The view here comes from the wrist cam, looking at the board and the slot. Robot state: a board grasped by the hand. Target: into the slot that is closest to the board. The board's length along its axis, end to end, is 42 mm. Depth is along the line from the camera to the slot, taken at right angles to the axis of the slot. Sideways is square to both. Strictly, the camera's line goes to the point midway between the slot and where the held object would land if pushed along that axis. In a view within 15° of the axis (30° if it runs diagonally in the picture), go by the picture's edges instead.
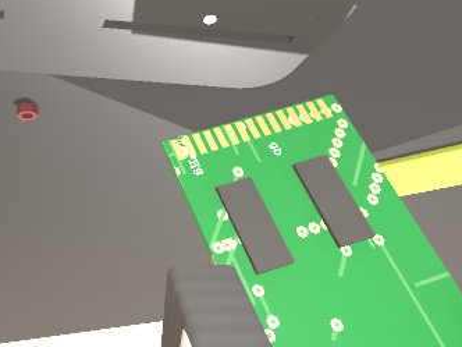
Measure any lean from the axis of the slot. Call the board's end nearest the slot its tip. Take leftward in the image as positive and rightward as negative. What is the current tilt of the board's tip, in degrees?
15°
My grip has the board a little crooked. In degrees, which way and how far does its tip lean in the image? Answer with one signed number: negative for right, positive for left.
15°
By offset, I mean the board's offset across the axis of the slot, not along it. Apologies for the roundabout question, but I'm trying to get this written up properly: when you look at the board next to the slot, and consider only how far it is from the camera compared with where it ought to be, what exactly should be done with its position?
Move it closer to the camera
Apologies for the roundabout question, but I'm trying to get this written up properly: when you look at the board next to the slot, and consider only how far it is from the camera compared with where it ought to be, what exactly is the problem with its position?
It's too far from the camera
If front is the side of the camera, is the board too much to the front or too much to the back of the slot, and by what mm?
Too much to the back, 15 mm.
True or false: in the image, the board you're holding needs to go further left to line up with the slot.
True
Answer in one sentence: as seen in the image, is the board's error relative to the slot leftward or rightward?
Its error is rightward.
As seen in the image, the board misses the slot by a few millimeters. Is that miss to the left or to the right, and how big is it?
To the right, 5 mm
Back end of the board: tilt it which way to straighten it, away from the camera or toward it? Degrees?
Toward the camera, 6°
